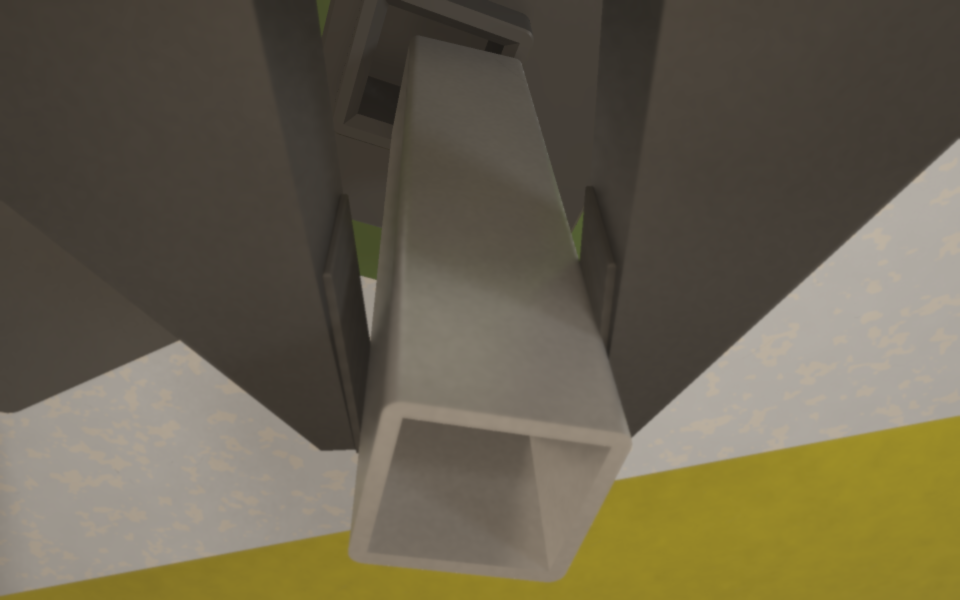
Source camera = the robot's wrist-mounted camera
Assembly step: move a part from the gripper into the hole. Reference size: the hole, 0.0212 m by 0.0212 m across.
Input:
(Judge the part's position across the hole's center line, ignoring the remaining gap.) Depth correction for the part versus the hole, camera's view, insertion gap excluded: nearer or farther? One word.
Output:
nearer
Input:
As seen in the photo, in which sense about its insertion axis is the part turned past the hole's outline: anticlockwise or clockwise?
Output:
anticlockwise
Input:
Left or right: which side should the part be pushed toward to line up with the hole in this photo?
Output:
left
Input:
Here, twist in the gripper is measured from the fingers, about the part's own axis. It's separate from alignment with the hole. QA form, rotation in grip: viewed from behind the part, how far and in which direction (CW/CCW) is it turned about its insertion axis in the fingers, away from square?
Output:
15° CW
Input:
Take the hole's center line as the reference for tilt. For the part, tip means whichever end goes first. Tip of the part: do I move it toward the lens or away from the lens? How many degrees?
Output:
Toward the lens, 3°
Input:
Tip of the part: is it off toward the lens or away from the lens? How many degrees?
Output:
Away from the lens, 3°
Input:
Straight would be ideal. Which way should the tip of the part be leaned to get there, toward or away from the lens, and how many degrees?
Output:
Toward the lens, 3°
